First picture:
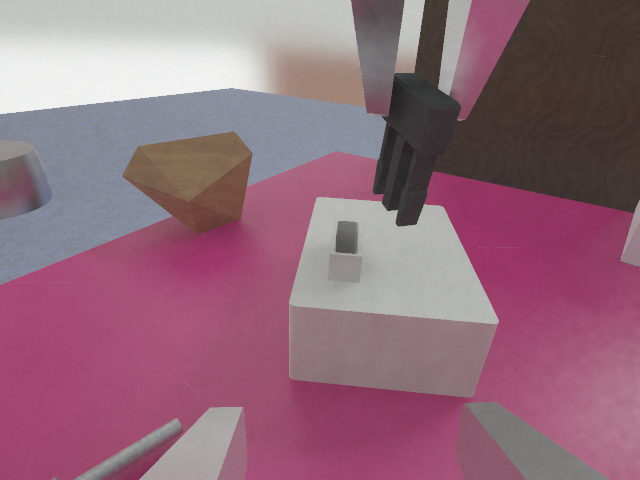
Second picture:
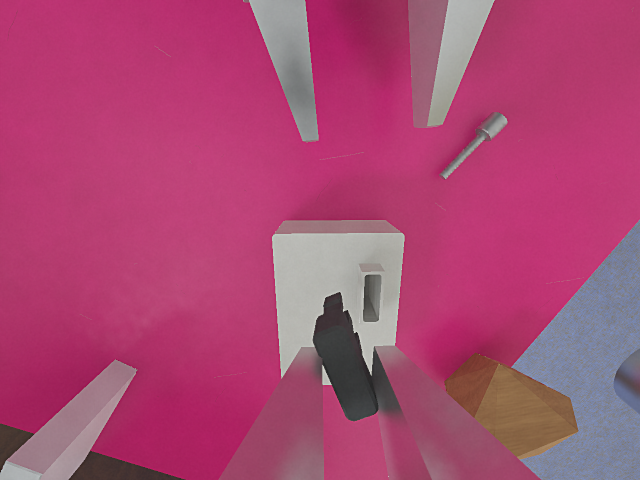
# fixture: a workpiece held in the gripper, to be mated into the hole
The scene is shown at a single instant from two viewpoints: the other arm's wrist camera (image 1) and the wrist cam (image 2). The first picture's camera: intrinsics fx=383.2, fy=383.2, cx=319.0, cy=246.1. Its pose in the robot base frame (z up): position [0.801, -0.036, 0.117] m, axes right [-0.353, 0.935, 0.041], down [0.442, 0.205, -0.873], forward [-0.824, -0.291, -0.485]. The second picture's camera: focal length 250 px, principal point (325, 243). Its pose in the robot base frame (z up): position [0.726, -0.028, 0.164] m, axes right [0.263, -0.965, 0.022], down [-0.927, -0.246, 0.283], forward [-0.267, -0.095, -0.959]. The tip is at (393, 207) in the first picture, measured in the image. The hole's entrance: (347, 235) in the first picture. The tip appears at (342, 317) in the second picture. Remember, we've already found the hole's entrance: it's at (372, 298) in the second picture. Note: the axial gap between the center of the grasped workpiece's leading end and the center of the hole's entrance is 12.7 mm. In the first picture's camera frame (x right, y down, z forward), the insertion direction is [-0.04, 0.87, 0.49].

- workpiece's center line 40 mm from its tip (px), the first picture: (419, 102)
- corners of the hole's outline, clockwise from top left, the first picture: (337, 220), (358, 222), (358, 254), (334, 252)
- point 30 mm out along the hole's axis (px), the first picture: (353, 161)
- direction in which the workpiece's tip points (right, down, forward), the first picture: [-0.08, 0.76, 0.64]
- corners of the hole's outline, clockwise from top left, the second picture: (364, 274), (381, 274), (378, 321), (362, 322)
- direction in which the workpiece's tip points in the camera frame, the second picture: [0.04, -0.10, 0.99]
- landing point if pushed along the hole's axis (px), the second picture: (340, 303)
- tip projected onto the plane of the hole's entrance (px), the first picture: (389, 236)

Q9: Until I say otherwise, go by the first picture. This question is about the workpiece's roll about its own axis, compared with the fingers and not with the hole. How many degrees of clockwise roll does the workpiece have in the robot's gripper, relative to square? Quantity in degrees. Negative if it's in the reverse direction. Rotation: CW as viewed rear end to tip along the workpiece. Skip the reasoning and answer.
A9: -22

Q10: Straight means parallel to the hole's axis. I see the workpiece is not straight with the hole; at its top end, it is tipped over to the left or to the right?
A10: It is tipped to the right.

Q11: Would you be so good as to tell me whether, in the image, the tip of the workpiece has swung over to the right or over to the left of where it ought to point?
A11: It has swung 4° over to the left.

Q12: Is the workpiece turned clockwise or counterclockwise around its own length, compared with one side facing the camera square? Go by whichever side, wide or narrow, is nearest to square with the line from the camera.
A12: counterclockwise

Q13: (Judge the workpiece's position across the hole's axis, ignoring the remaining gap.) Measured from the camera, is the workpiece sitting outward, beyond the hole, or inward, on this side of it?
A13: Outward

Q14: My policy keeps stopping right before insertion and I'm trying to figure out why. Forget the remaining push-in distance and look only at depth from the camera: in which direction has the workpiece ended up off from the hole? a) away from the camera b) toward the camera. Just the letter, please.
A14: a

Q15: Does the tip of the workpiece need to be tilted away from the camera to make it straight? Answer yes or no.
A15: no

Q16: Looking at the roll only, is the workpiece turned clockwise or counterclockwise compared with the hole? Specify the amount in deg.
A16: counterclockwise, 23°

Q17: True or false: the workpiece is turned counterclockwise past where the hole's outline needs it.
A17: True
